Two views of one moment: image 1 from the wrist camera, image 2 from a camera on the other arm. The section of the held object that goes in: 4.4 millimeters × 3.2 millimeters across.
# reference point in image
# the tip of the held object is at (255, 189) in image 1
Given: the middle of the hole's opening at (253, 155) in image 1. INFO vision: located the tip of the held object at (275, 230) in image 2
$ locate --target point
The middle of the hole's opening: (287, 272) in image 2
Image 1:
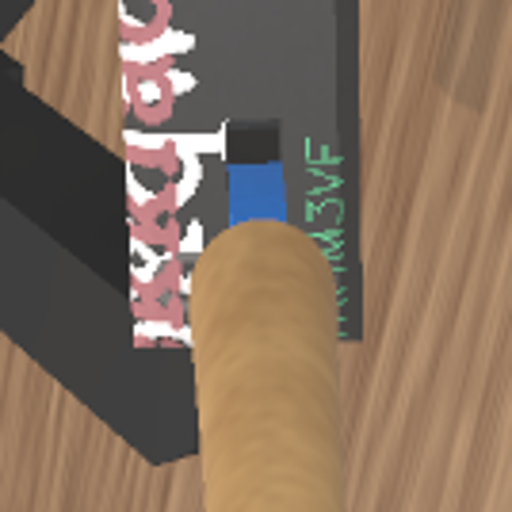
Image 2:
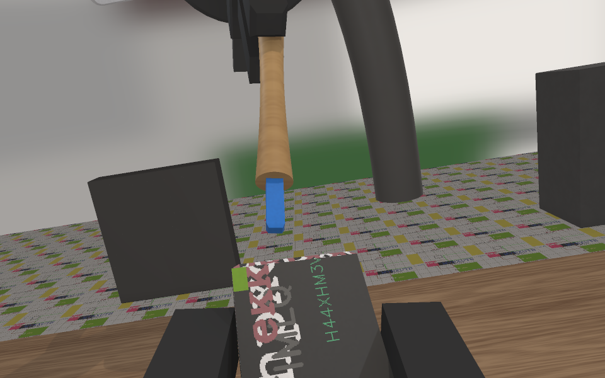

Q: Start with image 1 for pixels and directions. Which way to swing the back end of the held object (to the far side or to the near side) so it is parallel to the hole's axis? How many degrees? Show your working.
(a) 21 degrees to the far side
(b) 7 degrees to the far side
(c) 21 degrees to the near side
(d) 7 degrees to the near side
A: Tip at (255, 189)
30 mm back along its center line: (271, 437)
If it were straight, that would be at (259, 367)
The difference has a component of 72.0 px to the far side
At about 18.69 px/mm, that's 72.0 / 18.69 = 3.9 mm
Its back end leans asin(3.9 / 30) = 7° that way, so its tip points to the near side
Answer: d

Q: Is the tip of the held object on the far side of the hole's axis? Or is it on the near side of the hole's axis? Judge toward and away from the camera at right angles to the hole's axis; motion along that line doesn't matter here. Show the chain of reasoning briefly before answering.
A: Image 1: tip at (255, 189), hole at (253, 155)
Image 2: tip at (275, 230), hole at (287, 272)
Let g be the gap along the axis, d the offset away from image 1's camera, and s the offset to the right in image 1
s ≈ 0.1 mm
In image 1 it looks 2.1 mm out along the axis: 0.28 g + 0.96 d = 2.1
In image 2 it looks 10.2 mm out along the axis: 0.9 g - 0.06 d - 0.42 s = 10.2
Solving: g = 11.3 mm, d = -1.1 mm
Answer: near side

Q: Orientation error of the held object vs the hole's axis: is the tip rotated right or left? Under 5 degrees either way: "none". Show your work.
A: Tip at (255, 189)
30 mm back along its center line: (271, 437)
If it were straight, that would be at (259, 367)
The difference has a component of 10.2 px right
At about 20.12 px/mm, that's 10.2 / 20.12 = 0.5 mm
Its back end leans asin(0.5 / 30) = 1° that way, so its tip points left
Answer: none
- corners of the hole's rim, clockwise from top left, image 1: (224, 120), (280, 119), (282, 189), (226, 190)
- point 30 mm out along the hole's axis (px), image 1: (256, 311)
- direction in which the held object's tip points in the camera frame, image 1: [-0.01, -0.44, 0.90]
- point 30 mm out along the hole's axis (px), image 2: (269, 169)
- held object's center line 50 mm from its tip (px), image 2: (272, 94)
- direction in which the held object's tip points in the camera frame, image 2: [0.06, 0.78, -0.62]
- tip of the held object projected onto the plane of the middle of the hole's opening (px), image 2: (282, 273)
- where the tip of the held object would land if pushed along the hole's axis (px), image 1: (254, 138)

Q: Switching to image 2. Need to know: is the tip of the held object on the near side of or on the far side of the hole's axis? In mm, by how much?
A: near side, 0.1 mm
